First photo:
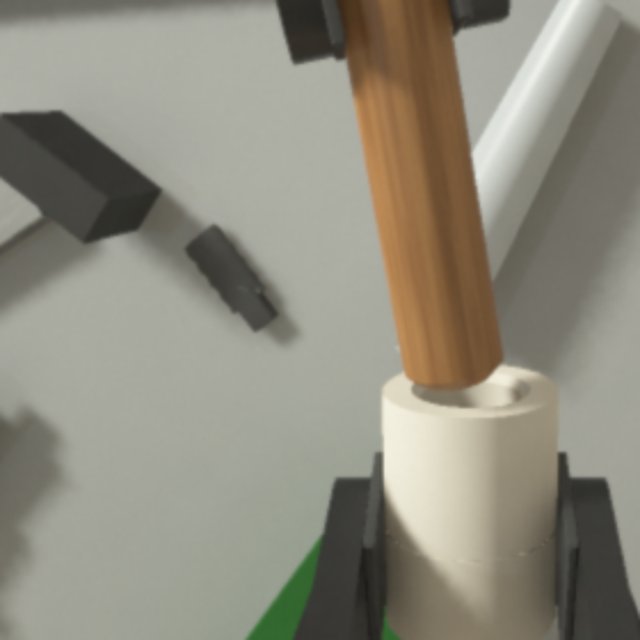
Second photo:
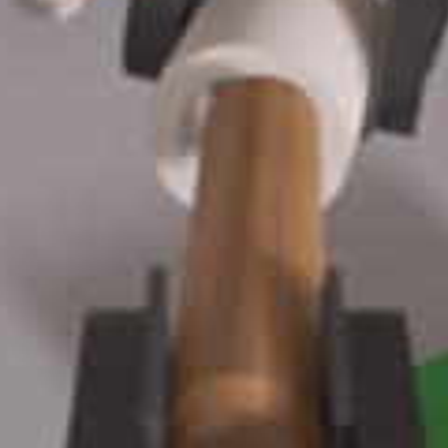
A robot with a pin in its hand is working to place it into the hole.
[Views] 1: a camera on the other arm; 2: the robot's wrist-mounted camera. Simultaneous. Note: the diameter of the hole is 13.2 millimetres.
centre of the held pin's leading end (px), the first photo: x=456, y=377
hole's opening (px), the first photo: x=470, y=388
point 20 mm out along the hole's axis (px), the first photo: x=470, y=233
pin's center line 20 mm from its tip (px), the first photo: x=429, y=218
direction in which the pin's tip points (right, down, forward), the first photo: [0.16, 0.95, 0.26]
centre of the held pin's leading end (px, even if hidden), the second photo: x=262, y=121
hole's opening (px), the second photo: x=246, y=139
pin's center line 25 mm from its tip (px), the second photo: x=254, y=244
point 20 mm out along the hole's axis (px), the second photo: x=204, y=239
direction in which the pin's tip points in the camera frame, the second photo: [0.05, -0.34, 0.94]
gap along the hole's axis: 3 mm
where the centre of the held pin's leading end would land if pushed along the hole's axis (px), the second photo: x=267, y=108
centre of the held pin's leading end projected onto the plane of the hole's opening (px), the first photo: x=456, y=399

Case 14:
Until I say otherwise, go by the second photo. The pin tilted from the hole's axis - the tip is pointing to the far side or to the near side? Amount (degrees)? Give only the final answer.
5° to the far side

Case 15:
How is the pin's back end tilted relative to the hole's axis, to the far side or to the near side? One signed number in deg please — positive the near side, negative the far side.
5

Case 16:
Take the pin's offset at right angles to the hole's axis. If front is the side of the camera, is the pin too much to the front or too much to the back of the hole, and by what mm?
Too much to the front, 5 mm.

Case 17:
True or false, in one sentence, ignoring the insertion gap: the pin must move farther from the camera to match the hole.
True, it must move farther from the camera.

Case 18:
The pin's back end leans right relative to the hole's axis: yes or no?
yes

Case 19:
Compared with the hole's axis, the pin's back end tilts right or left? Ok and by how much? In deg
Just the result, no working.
8° right

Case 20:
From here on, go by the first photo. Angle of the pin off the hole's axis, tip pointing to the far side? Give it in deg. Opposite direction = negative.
3

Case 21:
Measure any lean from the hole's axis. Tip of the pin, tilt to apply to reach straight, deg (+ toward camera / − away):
3°

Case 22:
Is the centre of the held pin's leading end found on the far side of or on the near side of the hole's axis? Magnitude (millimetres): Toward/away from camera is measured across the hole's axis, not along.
4 mm to the near side

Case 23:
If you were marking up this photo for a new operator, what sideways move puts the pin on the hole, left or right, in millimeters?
Right, 2 mm

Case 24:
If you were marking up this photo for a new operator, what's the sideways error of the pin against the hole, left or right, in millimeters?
Left, 2 mm
